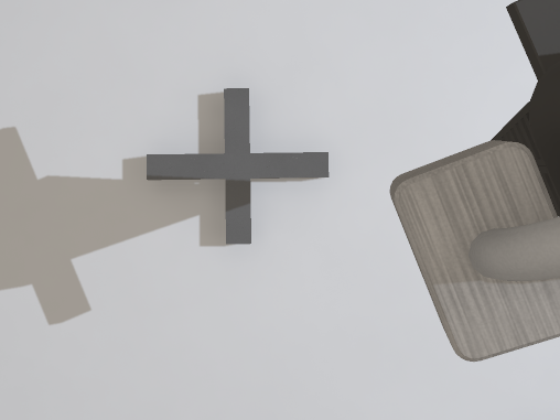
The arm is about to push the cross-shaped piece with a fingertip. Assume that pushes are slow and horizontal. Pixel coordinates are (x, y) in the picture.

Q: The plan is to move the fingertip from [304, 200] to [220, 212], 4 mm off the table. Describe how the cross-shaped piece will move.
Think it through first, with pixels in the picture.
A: In the picture, it goes mostly left.
The center of mass is at [237, 166].
The push's line passes below the center of mass.
Pushing left, below the center of mass, turns it clockwise.
Answer: It slides, and turns clockwise by about 25° (seen from above).
